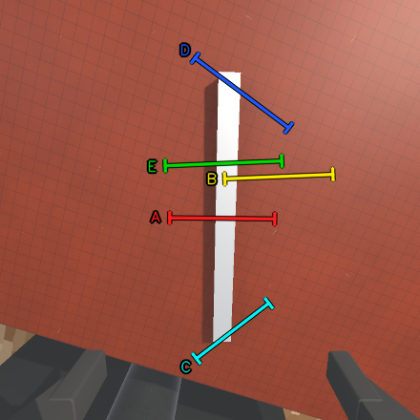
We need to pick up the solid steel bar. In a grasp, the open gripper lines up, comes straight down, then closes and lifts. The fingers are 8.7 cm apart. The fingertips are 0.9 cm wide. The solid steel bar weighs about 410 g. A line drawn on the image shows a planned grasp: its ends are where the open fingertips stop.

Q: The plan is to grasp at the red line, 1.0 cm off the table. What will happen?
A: It's held firmly, and lifts cleanly.
